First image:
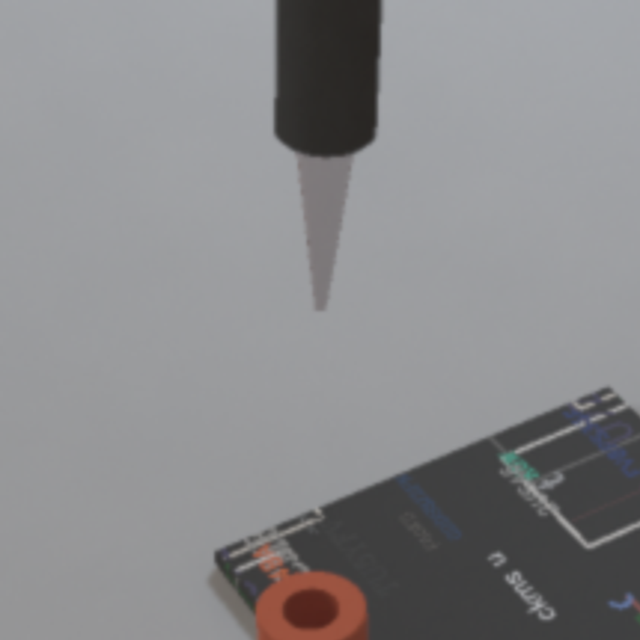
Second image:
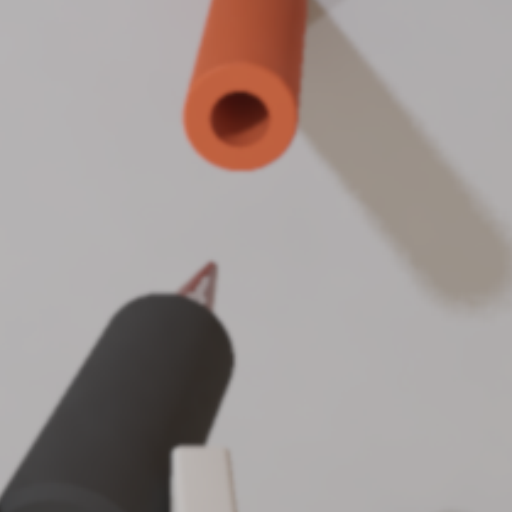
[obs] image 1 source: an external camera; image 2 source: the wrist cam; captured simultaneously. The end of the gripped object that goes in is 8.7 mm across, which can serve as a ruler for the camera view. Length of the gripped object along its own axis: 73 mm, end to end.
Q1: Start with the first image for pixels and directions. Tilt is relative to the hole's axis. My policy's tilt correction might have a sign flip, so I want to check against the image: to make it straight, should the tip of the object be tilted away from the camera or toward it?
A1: The tip should be tilted away from the camera.
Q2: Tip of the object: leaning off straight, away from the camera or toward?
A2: Toward
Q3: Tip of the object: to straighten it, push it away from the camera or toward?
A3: Away
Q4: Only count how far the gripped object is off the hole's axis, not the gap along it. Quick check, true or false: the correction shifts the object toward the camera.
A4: True
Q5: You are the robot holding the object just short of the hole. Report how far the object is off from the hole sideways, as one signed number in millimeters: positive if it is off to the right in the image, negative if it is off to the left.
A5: +4.6 mm
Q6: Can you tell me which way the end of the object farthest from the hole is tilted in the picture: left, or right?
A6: Right
